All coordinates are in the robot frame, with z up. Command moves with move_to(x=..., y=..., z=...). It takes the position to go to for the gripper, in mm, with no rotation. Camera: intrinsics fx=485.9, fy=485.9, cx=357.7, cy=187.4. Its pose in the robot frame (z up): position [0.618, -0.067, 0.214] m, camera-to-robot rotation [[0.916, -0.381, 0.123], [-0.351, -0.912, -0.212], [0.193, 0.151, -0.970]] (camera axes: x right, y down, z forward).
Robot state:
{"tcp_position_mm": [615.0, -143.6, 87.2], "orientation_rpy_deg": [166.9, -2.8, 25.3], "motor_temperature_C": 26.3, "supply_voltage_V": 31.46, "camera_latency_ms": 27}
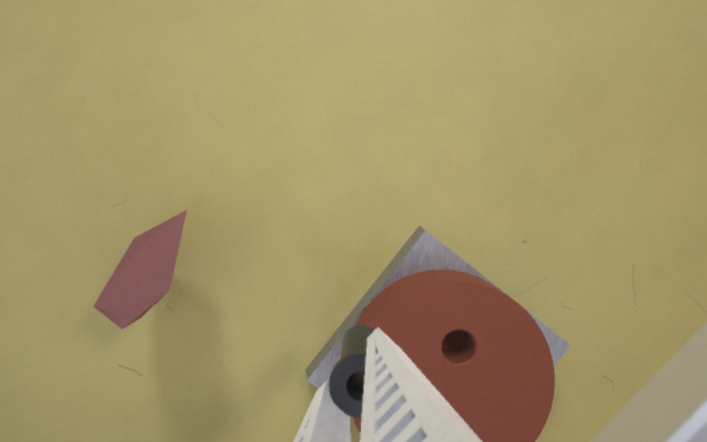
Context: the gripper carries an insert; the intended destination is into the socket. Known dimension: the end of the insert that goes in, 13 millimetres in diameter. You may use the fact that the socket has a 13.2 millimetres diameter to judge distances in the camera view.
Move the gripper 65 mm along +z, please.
move_to(x=615.0, y=-143.6, z=152.2)

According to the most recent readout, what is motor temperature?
26.3 C

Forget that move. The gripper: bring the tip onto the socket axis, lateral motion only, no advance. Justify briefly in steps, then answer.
Now at [615.0, -143.6, 87.2]
Move by [32.1, -23.7, 7.0]
x: 615.0 + 32.1 = 647.1
y: -143.6 - 23.7 = -167.3
z: 87.2 + 7.0 = 94.2
=> move_to(x=647.1, y=-167.3, z=94.2)
